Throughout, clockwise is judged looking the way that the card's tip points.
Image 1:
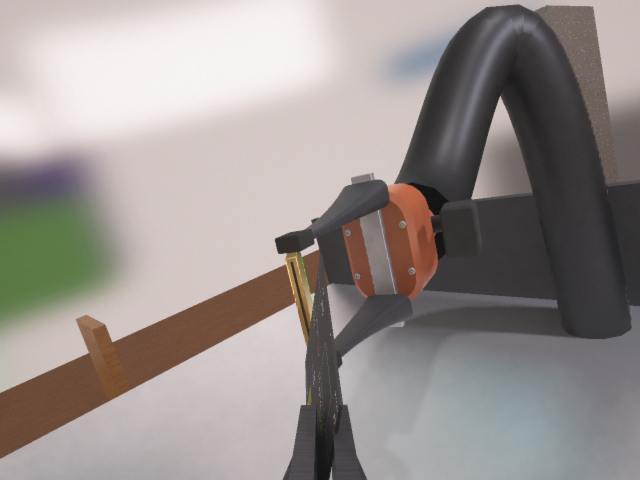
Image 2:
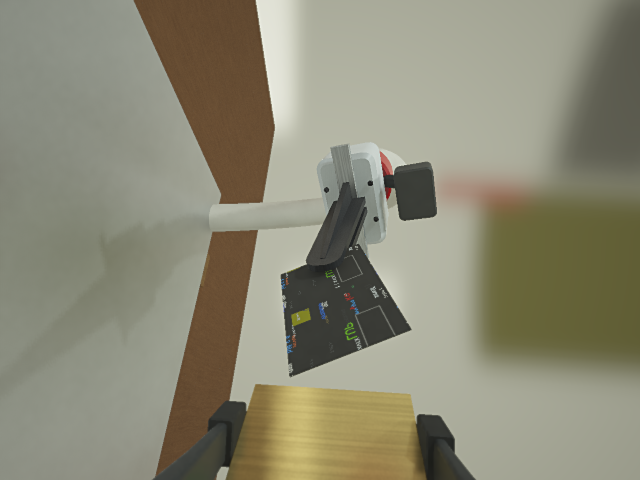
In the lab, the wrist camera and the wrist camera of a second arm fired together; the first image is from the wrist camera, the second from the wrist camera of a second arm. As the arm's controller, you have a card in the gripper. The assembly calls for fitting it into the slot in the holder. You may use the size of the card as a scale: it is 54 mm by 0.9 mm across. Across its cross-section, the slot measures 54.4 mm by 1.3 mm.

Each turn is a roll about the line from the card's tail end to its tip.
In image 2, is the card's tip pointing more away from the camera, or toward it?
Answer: Toward
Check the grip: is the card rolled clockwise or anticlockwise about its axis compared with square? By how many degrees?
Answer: Clockwise, 8°
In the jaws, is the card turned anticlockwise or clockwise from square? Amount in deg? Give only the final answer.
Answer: Clockwise, 8°
